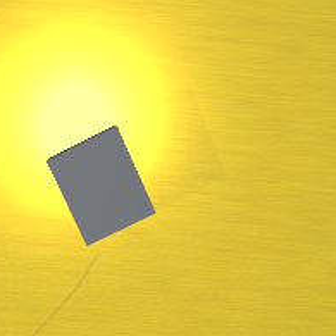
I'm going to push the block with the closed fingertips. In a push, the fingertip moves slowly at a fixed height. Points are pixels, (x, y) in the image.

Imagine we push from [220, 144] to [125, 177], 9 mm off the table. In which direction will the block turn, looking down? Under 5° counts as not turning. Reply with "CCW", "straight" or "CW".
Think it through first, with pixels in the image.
In the image, it goes mostly left.
The center of mass is at [100, 185].
The push's line passes through the center of mass.
Pushing left, through the center of mass, slides it with almost no turn.
Answer: straight
